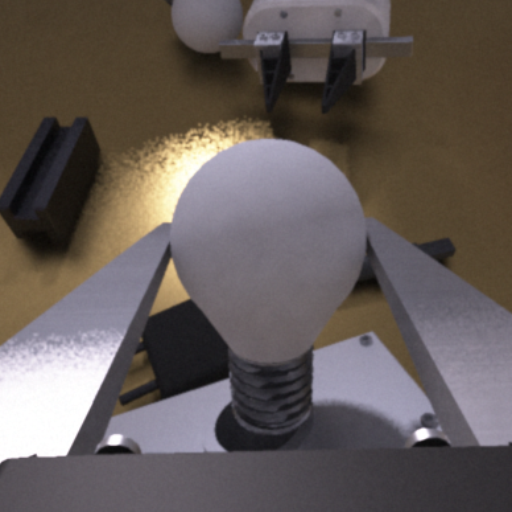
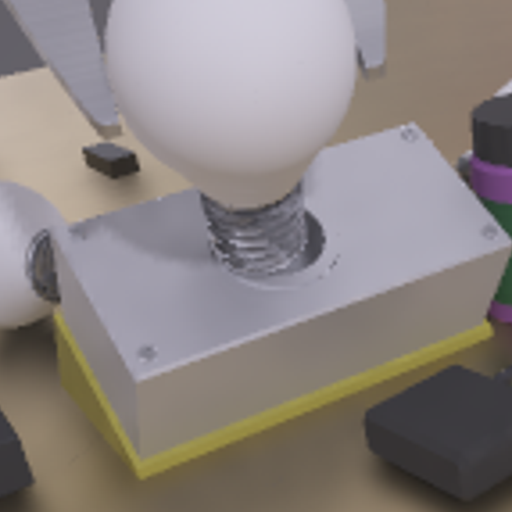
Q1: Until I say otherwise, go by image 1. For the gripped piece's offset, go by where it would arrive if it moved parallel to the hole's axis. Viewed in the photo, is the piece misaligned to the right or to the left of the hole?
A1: Right

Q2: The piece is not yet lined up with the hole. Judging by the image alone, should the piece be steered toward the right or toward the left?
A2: Toward the left

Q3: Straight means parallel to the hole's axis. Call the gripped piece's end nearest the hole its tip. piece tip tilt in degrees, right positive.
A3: -10

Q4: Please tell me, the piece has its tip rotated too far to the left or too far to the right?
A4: Too far to the left.

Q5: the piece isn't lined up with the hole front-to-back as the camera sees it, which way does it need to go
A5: forward, toward the camera

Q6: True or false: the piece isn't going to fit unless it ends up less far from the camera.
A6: True

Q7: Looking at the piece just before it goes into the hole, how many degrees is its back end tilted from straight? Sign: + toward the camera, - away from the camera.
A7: +2°

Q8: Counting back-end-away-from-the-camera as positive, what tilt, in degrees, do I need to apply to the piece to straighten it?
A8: 2 degrees

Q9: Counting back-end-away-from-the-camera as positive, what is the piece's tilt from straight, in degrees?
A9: -2 degrees
